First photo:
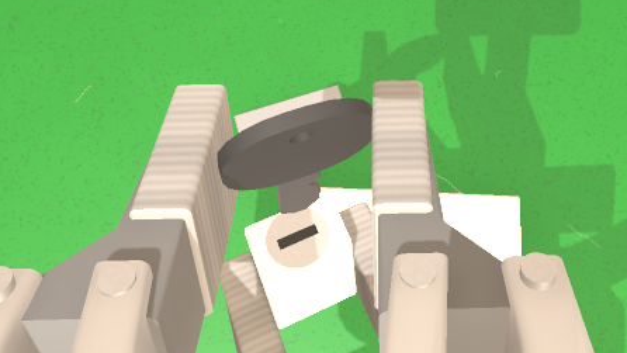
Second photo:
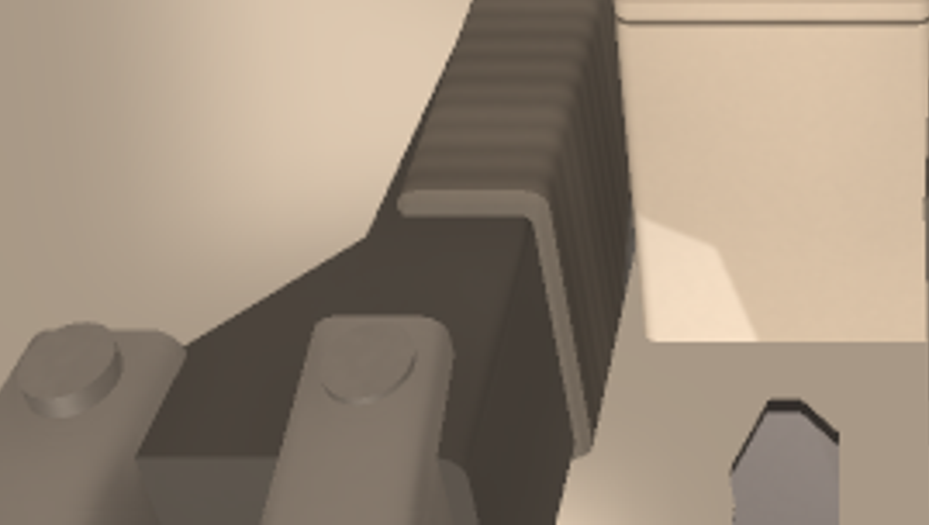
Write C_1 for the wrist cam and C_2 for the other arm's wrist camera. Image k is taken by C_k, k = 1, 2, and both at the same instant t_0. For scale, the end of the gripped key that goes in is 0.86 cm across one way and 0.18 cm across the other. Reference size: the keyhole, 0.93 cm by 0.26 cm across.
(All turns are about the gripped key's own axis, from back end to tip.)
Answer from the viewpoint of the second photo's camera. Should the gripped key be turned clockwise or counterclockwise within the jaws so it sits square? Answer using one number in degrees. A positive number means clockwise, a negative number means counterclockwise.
-20

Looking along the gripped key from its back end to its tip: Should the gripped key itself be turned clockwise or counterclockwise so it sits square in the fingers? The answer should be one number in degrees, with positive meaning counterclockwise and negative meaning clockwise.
-20

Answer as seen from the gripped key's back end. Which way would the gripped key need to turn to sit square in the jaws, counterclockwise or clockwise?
clockwise

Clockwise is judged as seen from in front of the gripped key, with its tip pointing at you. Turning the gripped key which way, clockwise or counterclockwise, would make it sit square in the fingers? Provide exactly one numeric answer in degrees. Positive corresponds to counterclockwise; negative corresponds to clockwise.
20
